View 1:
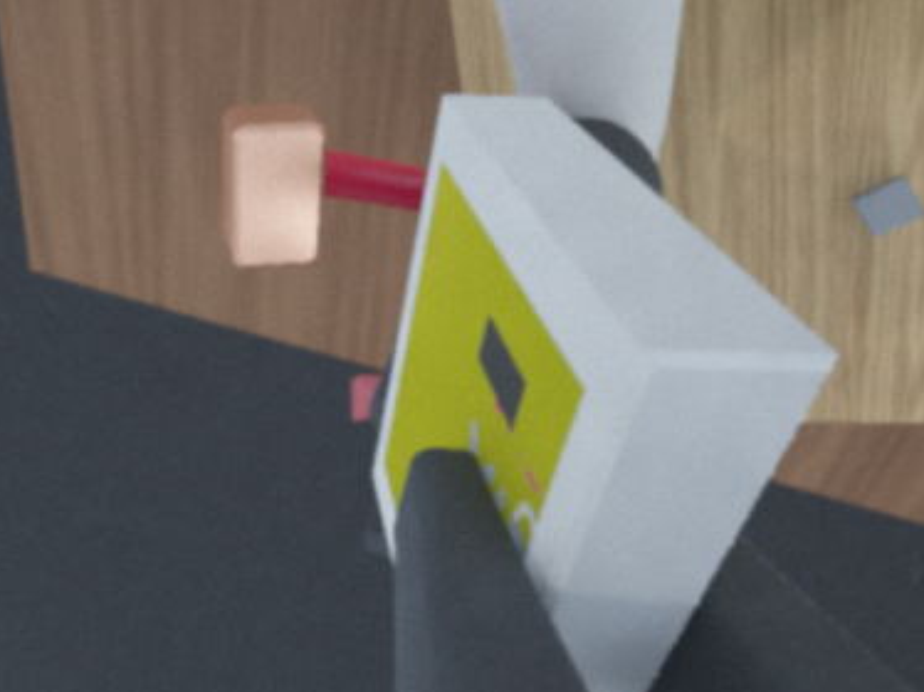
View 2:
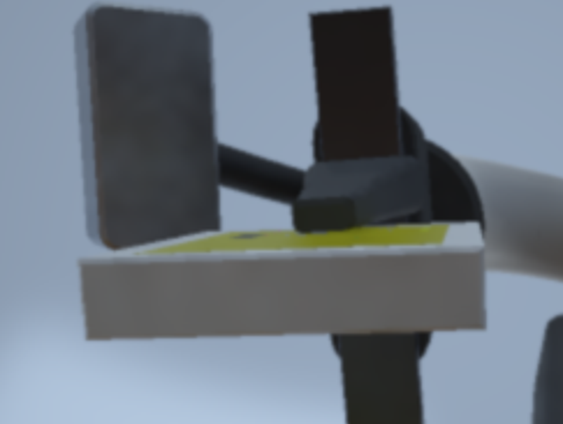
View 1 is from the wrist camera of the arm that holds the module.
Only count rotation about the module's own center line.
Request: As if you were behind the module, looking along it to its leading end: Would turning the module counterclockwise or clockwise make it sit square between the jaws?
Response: Clockwise
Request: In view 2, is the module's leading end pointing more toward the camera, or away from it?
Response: Toward
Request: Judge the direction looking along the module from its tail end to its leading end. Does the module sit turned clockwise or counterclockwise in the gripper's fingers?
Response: Counterclockwise
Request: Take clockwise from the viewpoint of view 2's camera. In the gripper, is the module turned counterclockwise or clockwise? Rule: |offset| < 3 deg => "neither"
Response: neither
